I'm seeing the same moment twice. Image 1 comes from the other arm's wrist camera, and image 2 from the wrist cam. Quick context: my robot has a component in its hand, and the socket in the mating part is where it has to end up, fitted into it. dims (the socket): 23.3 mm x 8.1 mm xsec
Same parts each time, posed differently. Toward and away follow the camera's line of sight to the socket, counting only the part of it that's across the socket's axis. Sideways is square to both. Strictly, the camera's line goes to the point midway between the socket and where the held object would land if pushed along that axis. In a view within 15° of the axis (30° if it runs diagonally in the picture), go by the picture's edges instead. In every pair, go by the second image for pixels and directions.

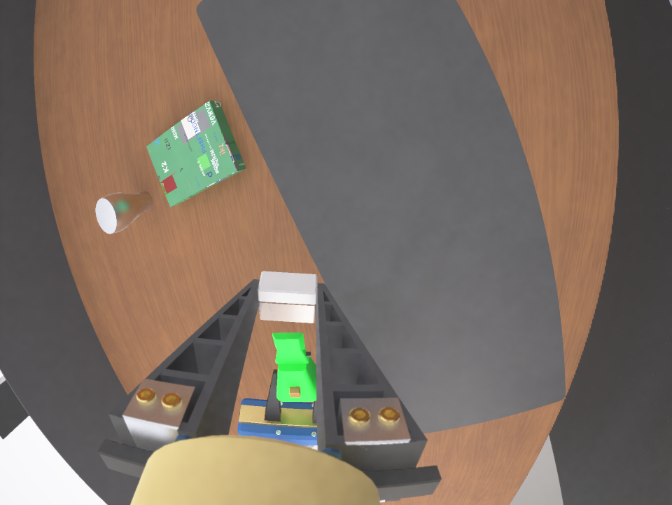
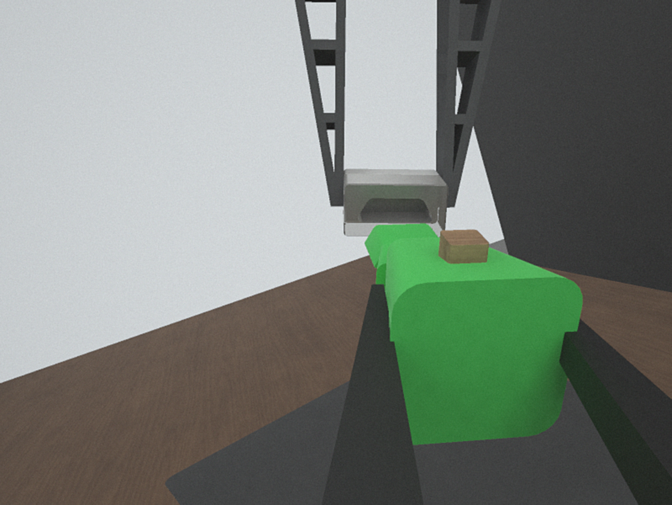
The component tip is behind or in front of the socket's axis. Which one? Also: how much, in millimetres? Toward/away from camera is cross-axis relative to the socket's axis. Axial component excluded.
In front, 0.3 mm
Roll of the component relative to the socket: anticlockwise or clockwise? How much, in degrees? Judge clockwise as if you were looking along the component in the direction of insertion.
0°
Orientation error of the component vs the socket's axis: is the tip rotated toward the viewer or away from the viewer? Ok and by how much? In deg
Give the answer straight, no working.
Toward, 6°
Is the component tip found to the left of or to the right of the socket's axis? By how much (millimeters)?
Left, 0.6 mm
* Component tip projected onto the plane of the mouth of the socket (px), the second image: (393, 210)

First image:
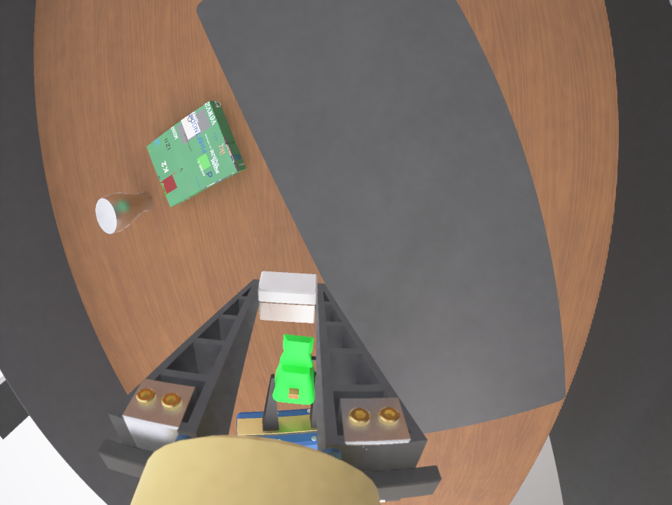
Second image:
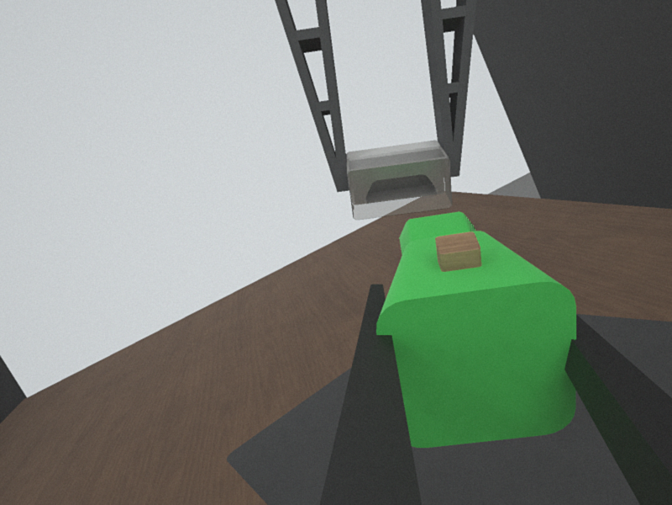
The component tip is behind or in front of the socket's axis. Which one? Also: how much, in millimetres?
Behind, 3.7 mm
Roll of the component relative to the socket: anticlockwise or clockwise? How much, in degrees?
Anticlockwise, 2°
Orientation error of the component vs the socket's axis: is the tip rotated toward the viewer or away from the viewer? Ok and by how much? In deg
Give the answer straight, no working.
Toward, 2°
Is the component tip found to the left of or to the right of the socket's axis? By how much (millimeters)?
Right, 6.1 mm
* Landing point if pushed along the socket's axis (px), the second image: (422, 193)

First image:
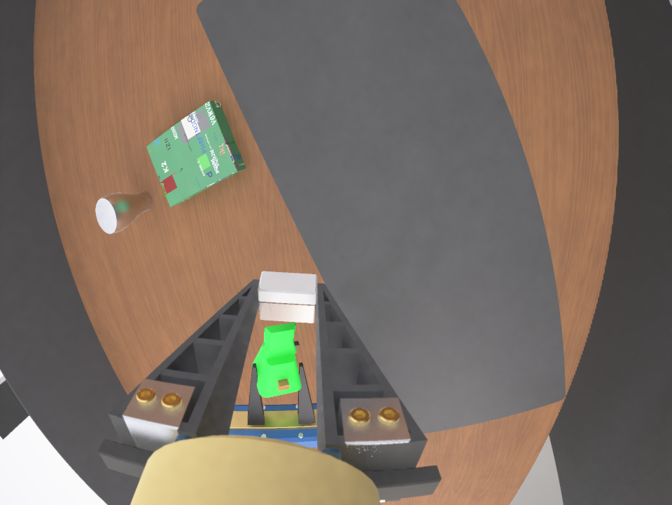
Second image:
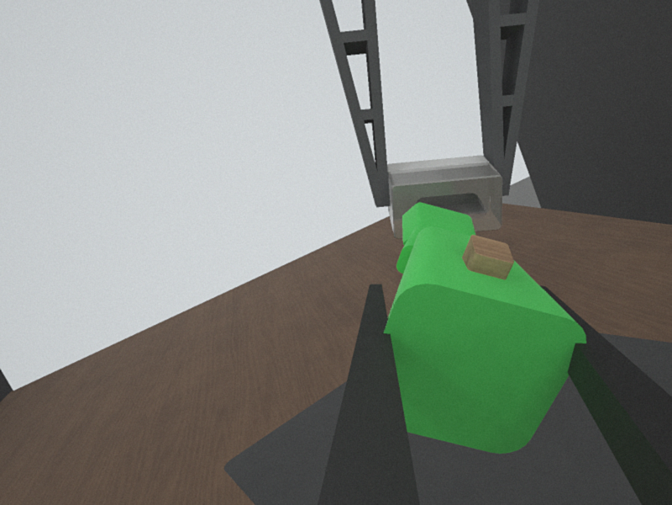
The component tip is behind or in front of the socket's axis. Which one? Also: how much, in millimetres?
In front, 3.7 mm
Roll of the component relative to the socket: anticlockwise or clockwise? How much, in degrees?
Clockwise, 20°
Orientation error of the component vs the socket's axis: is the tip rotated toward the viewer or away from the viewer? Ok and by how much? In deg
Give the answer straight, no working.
Toward, 3°
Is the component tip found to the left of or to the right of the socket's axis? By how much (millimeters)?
Left, 2.7 mm
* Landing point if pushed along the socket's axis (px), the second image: (433, 201)
